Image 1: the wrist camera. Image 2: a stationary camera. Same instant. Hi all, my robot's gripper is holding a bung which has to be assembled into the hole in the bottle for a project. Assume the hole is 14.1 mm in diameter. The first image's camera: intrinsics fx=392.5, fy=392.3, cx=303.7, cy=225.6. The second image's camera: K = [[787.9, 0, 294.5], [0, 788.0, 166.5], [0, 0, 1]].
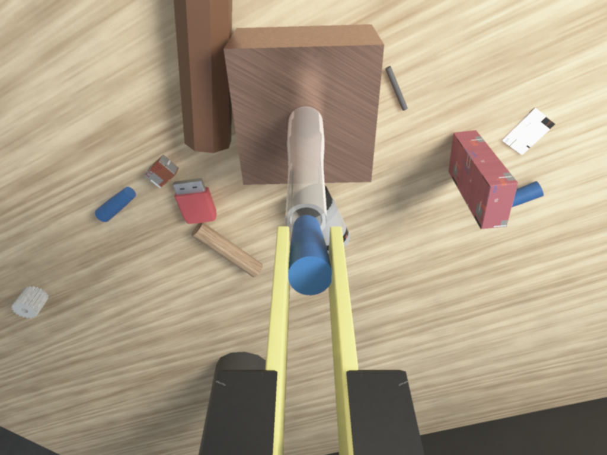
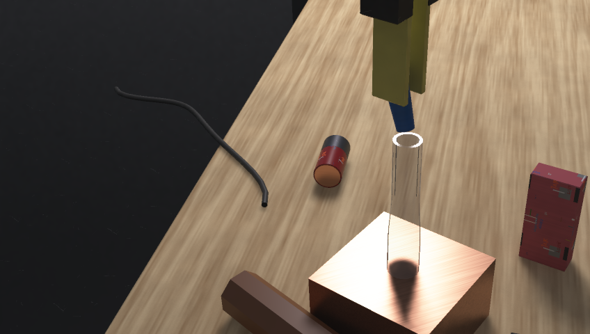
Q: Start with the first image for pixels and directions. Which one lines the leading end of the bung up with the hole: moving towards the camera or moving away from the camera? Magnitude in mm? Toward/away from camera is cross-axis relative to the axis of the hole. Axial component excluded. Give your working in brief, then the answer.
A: The first image: tip at (306, 227), hole at (306, 220)
The second image: tip at (405, 128), hole at (407, 139)
Let g be the gap along the axis, d the offset away from the first image's camera, and s the offset to the right in the first image
s ≈ 0.0 mm
In the first image it looks 2.9 mm out along the axis: 0.61 g + 0.79 d = 2.9
In the second image it looks 6.6 mm out along the axis: 0.85 g - 0.28 d + 0.45 s = 6.6
Solving: g = 7.2 mm, d = -1.9 mm
=> 1.9 mm away
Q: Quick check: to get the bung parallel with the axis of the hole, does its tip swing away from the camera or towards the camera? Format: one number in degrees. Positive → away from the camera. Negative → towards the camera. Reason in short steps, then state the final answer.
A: If it were straight, the bung would be seen about 39° from end-on
It's seen about 23° from end-on
Its back end leans 39 - 23 = 16° towards the camera, so its tip points away from the camera
=> -16
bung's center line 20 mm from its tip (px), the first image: (308, 248)
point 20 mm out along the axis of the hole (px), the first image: (306, 251)
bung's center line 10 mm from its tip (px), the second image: (402, 113)
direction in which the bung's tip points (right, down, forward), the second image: [0.23, 0.90, 0.37]
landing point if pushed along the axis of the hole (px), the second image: (405, 139)
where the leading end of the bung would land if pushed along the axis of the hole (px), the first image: (306, 217)
